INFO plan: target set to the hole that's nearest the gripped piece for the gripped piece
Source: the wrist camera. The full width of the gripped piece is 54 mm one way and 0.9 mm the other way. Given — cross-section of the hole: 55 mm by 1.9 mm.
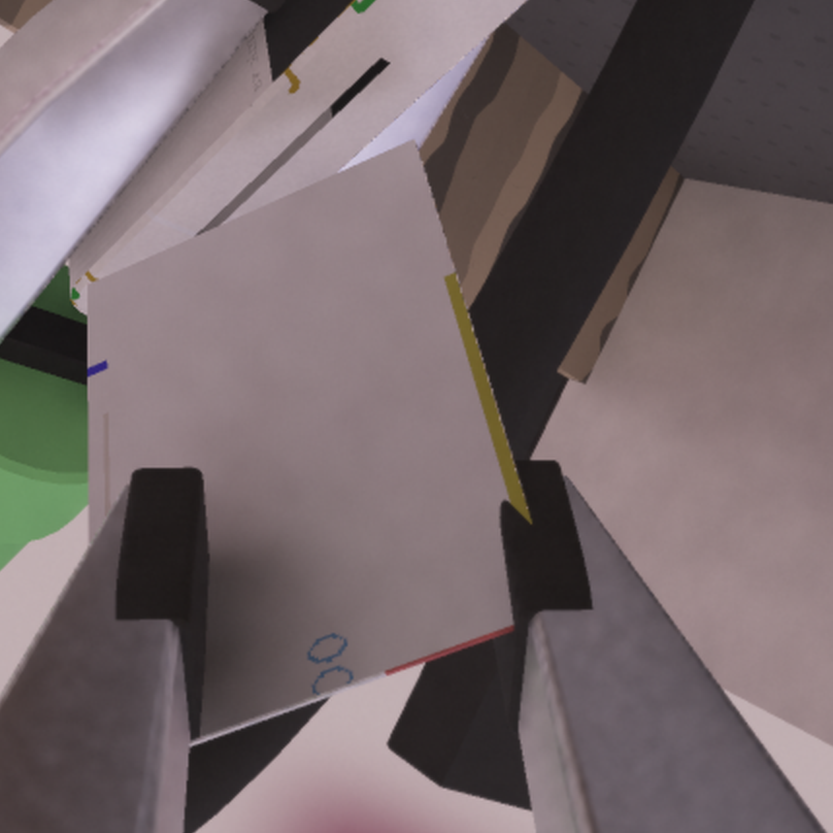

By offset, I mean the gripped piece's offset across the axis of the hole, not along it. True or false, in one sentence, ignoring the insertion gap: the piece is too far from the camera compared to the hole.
False, it is not too far from the camera.

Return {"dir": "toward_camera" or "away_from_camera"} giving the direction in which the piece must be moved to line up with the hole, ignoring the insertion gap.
{"dir": "away_from_camera"}

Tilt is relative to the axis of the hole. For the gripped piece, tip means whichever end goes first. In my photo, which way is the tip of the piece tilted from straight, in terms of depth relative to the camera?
Away from the camera

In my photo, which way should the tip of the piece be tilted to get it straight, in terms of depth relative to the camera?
Toward the camera

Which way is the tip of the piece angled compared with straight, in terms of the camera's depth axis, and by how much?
Away from the camera, 14°

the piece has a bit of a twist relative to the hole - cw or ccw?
cw

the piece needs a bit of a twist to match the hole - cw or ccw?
ccw

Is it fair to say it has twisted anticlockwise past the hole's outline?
No

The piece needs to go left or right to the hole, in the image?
Right

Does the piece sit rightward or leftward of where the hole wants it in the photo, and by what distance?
Leftward, 4 mm

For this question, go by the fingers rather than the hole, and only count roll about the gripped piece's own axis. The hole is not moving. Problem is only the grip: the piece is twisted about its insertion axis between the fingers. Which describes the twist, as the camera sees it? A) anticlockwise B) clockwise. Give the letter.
A
